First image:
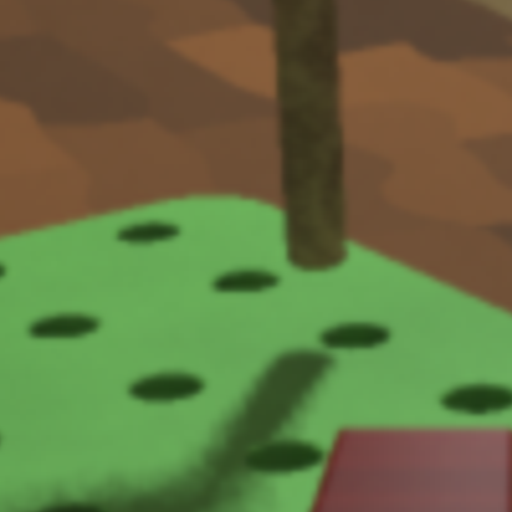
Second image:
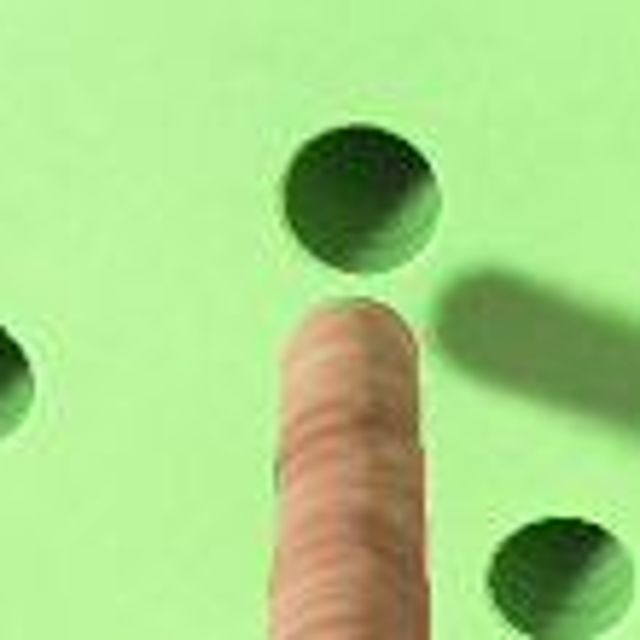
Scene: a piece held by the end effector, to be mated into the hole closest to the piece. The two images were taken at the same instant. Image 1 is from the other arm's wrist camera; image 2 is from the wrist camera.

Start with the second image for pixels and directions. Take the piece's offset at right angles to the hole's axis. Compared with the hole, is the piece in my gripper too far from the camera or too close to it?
It's too far from the camera.
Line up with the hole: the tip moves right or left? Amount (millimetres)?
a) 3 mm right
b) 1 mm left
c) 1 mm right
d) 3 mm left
b
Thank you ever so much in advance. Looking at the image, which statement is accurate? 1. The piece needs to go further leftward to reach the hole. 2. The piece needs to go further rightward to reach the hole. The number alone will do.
1
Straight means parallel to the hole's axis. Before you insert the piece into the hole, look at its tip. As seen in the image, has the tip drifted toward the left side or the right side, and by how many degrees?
The left side, 6 degrees
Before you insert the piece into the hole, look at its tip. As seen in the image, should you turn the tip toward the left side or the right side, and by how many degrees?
The right side, 6 degrees
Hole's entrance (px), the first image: (354, 335)
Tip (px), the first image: (316, 259)
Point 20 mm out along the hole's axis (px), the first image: (347, 191)
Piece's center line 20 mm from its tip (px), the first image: (310, 117)
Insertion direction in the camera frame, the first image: [0.02, 0.94, 0.35]
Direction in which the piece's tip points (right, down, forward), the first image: [0.01, 0.89, 0.45]
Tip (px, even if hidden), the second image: (349, 356)
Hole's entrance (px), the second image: (361, 204)
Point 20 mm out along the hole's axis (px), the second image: (323, 351)
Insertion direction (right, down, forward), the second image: [0.11, -0.57, 0.82]
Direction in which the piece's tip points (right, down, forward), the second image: [0.00, -0.57, 0.82]
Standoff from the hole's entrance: 11 mm
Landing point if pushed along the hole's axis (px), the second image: (368, 274)
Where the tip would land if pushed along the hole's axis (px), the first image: (321, 339)
